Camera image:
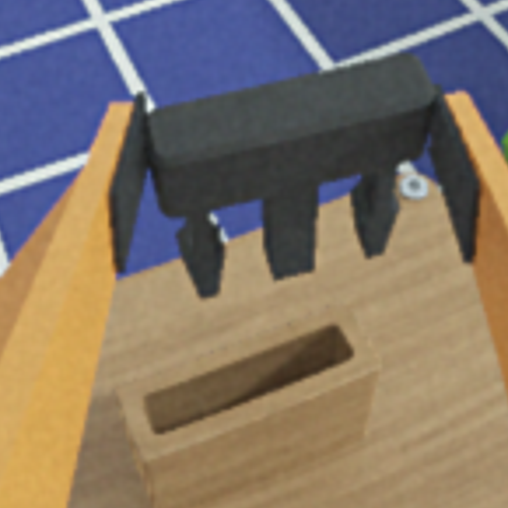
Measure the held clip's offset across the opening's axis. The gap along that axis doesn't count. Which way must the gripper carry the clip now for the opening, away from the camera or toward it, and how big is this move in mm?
Toward the camera, 16.4 mm.
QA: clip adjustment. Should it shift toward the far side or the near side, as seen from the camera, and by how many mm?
Near side, 16.4 mm
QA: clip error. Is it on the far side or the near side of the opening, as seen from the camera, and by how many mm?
Far side, 16.4 mm
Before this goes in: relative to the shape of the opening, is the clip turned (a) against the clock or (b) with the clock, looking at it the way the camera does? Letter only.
b
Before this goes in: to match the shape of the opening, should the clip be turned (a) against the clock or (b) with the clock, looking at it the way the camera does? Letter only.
a
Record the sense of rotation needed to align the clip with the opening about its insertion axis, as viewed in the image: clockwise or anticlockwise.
anticlockwise
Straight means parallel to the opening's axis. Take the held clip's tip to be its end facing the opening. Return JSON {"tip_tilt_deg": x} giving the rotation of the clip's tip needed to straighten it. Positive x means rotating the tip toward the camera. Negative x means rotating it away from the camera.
{"tip_tilt_deg": 3}
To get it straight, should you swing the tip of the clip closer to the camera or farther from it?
closer
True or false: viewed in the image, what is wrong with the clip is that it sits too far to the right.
True
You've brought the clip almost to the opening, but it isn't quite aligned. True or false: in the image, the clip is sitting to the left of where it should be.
False
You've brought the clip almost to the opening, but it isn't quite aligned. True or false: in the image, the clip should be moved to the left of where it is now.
True
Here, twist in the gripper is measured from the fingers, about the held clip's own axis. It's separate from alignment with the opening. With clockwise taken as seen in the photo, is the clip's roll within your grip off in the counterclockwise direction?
Yes
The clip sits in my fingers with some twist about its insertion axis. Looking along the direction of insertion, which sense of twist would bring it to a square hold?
Clockwise
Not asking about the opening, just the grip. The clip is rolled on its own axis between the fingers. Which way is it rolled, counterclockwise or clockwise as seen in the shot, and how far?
Counterclockwise, 14°
